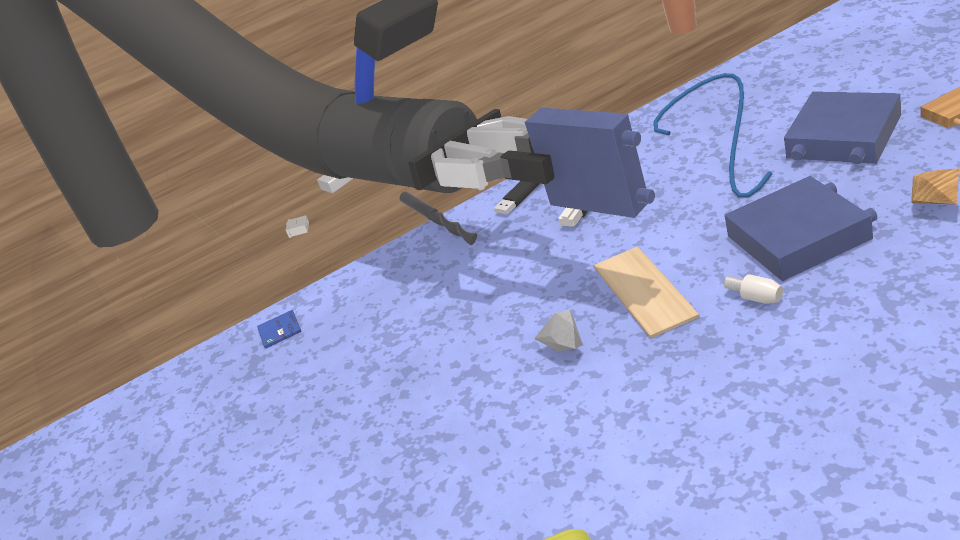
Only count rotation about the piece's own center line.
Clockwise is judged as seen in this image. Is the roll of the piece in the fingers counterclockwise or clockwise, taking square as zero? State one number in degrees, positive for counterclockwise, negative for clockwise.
+8
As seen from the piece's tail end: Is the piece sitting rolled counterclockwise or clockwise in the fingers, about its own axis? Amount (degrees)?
Clockwise, 8 deg
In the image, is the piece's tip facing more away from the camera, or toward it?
Toward
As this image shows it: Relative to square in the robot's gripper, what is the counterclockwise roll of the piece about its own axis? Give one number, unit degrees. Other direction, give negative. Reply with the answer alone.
+8
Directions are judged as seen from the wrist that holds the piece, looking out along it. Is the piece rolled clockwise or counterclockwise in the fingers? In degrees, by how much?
Clockwise, 8 deg
